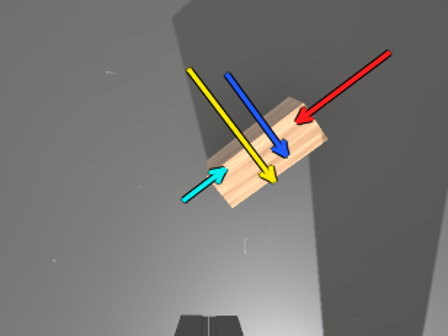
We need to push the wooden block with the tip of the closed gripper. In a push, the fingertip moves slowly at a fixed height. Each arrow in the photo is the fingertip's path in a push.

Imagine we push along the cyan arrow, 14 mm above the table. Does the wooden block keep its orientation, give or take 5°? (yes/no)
yes
